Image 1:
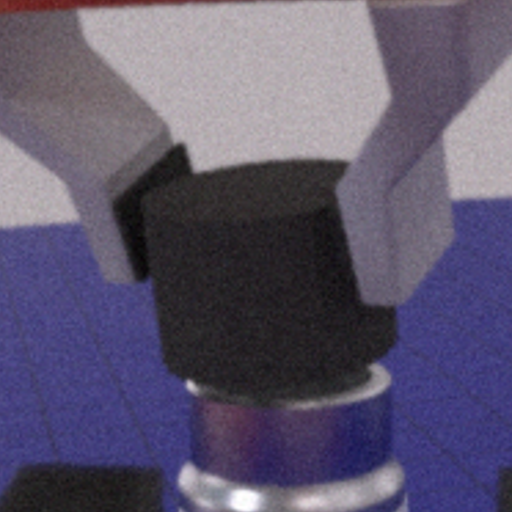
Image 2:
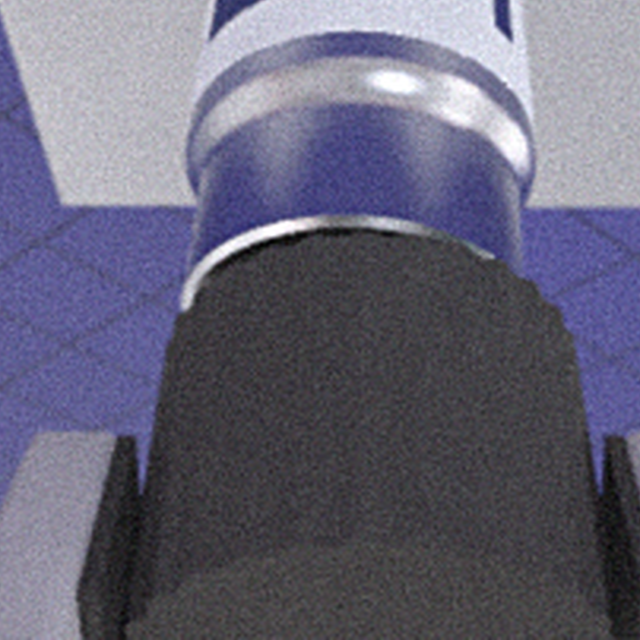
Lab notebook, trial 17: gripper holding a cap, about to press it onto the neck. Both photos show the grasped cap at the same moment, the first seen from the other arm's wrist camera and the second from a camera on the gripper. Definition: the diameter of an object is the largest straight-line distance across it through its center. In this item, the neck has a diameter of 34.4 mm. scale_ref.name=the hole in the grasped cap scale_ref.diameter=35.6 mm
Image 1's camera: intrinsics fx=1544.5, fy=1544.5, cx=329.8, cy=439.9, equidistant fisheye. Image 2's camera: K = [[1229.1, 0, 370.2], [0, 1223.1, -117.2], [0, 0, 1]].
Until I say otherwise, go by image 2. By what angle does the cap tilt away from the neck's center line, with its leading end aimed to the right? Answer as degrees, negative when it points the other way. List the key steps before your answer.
Leading end at (370, 370)
20 mm back along its center line: (370, 581)
If it were straight, that would be at (364, 594)
The difference has a component of 5.1 px to the right
At about 11.96 px/mm, that's 5.1 / 11.96 = 0.4 mm
Its tail end leans asin(0.4 / 20) = 1° that way, so its leading end points to the left
Final answer: -1
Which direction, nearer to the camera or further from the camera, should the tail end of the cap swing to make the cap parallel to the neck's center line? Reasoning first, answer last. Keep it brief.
Leading end at (370, 370)
20 mm back along its center line: (370, 581)
If it were straight, that would be at (364, 594)
The difference has a component of 11.5 px nearer to the camera
At about 4.69 px/mm, that's 11.5 / 4.69 = 2.5 mm
Its tail end leans asin(2.5 / 20) = 7° that way, so its leading end points further from the camera
Final answer: further
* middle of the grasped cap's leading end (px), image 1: (280, 346)
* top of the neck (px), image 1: (289, 375)
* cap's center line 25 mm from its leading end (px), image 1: (264, 201)
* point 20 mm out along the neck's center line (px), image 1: (286, 258)
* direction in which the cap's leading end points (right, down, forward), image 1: [0.09, 0.91, 0.39]
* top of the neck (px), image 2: (354, 322)
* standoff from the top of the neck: 4.8 mm
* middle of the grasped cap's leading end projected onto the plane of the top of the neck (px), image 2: (371, 324)
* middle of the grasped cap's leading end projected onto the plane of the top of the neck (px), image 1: (280, 373)
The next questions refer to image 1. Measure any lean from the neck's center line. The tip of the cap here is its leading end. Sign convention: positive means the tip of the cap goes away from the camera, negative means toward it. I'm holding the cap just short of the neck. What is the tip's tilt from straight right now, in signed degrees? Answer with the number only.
5
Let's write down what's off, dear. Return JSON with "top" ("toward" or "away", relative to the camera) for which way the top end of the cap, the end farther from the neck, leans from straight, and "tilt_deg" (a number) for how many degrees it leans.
{"top": "toward", "tilt_deg": 5}
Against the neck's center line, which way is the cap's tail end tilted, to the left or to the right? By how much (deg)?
left, 5 degrees
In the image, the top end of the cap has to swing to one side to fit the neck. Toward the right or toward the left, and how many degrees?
Toward the right, 5°
